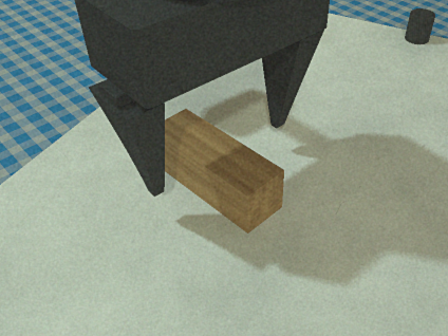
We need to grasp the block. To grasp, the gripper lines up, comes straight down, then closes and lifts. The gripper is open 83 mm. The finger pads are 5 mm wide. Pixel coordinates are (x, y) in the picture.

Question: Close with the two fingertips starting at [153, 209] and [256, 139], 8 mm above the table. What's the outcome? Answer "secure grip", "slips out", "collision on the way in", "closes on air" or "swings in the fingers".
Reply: secure grip
